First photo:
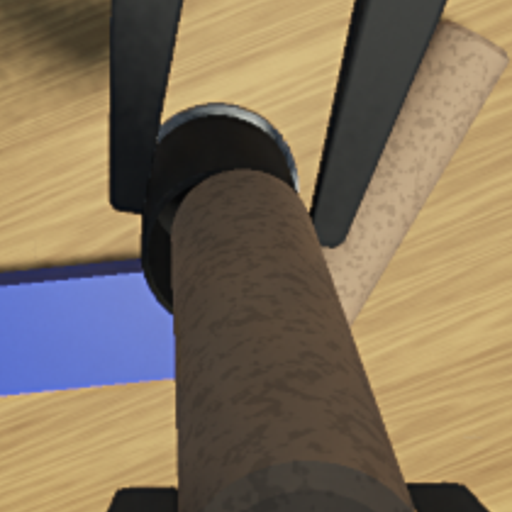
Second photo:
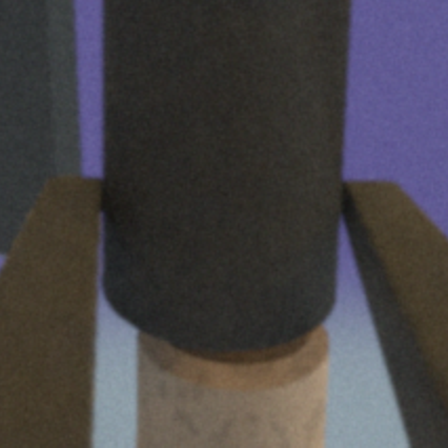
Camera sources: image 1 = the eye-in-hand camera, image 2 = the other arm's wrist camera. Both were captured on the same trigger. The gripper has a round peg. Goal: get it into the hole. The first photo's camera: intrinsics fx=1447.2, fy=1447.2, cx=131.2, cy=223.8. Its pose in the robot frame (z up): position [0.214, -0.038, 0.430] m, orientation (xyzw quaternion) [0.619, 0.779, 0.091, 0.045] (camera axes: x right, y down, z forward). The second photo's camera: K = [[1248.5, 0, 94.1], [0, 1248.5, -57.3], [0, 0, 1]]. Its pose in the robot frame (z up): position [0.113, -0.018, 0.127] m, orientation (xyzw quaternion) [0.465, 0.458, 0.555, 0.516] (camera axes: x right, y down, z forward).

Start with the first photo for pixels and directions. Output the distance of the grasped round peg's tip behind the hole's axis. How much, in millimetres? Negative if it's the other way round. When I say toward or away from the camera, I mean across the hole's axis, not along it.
-3
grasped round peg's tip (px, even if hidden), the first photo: (241, 234)
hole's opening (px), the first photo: (226, 253)
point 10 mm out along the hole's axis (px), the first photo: (229, 272)
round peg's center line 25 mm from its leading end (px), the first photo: (250, 283)
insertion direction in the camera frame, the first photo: [0.02, -0.28, 0.96]
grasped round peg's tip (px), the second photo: (233, 319)
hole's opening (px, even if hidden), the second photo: (218, 287)
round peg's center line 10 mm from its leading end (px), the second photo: (230, 391)
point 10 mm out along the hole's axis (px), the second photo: (216, 358)
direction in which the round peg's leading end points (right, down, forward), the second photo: [0.00, -0.97, -0.25]
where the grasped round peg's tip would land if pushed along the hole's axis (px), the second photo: (233, 305)
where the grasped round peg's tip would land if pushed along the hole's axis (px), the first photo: (240, 231)
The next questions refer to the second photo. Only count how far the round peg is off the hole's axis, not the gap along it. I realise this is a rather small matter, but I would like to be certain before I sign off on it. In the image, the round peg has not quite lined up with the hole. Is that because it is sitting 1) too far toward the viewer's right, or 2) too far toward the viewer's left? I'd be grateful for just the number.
1
